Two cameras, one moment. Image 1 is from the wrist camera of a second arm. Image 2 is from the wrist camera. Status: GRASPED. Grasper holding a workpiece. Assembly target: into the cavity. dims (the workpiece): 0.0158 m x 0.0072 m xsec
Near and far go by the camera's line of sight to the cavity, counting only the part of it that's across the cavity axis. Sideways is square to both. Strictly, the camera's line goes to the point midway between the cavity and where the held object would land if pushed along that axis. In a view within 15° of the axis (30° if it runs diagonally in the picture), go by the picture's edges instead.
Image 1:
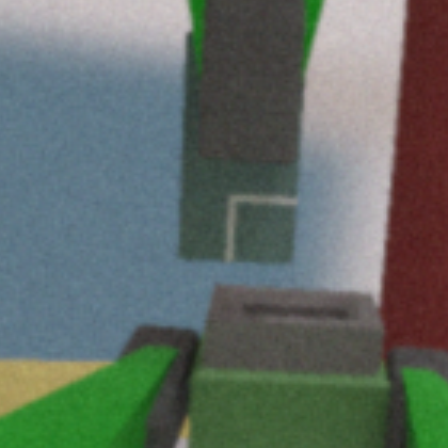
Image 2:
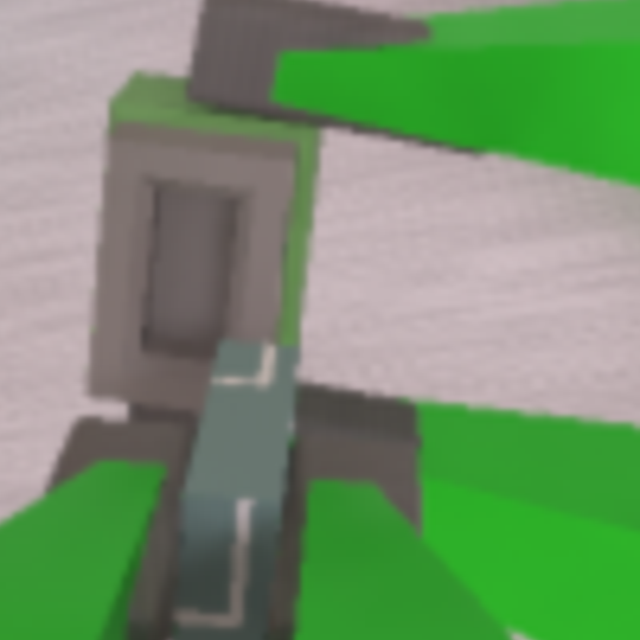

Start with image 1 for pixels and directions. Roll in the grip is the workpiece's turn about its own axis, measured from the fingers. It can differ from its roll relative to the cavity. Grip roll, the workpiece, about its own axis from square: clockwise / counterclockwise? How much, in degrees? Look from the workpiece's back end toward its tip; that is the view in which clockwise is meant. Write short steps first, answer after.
Across its tip, its midline runs from [180, 251] to [292, 257]
Square in the fingers, that would run from [180, 251] to [292, 257]
So it's rolled about 0°
So: 0°
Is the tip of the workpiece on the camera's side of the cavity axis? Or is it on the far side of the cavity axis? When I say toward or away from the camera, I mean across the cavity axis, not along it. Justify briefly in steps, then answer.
Image 1: tip at [236, 254], cavity at [295, 305]
Image 2: tip at [254, 424], cavity at [186, 282]
Let g be the gap along the axis, d the offset away from image 1's camera, and s the offset to the right in image 1
s ≈ -9.2 mm
In image 1 it looks 6.6 mm out along the axis: 0.95 g + 0.31 d + 0.01 s = 6.6
In image 2 it looks 11.0 mm across the axis (right is positive): -0.95 d - 0.31 s = 11.0
Solving: g = 9.8 mm, d = -8.6 mm
So: camera's side
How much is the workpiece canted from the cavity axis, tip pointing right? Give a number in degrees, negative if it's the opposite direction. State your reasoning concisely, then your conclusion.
Tip at [236, 254]
10 mm back along its center line: [240, 186]
If it were straight, that would be at [240, 185]
The difference has a component of 0.6 px left
At about 7.19 px/mm, that's 0.6 / 7.19 = 0.1 mm
Its back end leans asin(0.1 / 10) = 1° that way, so its tip points right
So: 1
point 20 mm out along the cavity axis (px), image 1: [304, 179]
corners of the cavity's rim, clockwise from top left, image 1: [242, 294], [346, 300], [350, 316], [239, 310]
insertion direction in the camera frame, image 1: [-0.09, 0.98, 0.20]
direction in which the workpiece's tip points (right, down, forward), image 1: [-0.08, 0.97, 0.24]
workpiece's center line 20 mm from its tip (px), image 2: [236, 526]
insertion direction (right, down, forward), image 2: [0.06, -0.25, 0.97]
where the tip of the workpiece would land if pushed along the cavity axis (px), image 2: [265, 383]
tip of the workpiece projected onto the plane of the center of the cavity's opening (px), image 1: [232, 320]
